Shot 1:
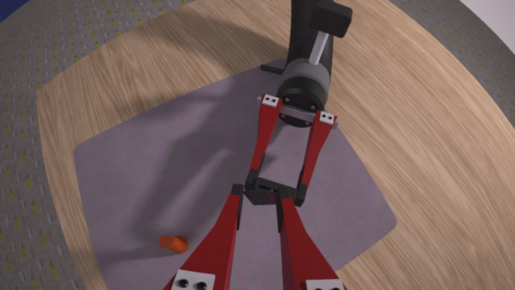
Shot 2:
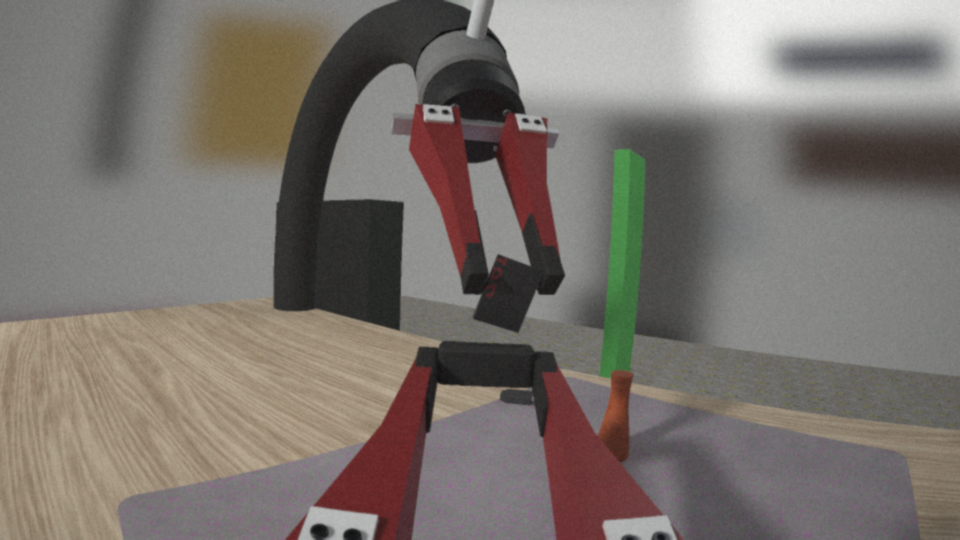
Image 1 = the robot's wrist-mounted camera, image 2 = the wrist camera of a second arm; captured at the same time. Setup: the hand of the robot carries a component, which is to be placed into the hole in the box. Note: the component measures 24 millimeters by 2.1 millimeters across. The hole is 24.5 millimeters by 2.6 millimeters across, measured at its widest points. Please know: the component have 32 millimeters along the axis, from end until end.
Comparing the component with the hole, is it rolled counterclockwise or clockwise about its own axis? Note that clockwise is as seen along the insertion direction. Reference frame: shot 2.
counterclockwise

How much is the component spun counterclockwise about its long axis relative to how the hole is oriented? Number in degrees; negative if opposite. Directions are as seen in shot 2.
16

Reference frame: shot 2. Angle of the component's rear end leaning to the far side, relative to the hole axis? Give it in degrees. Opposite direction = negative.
0

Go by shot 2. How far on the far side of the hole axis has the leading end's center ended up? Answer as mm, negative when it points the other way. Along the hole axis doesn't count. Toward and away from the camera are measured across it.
15.9

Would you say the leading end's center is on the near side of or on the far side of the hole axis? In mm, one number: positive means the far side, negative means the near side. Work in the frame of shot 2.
15.9

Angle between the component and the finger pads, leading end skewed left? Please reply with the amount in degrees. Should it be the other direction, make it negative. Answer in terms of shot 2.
18

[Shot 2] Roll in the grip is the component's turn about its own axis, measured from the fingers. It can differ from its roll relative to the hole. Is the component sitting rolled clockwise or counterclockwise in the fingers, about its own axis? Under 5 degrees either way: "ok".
ok
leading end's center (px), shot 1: x=266, y=203
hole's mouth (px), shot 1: x=271, y=189
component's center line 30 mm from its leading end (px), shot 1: x=257, y=192
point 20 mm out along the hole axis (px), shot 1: x=273, y=183
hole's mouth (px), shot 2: x=495, y=345
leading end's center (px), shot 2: x=495, y=325
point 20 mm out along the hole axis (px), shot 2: x=497, y=300
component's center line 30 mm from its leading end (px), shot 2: x=519, y=266
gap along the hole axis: 5.4 mm
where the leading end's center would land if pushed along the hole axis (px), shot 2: x=494, y=336
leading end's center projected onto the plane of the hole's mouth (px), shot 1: x=266, y=205
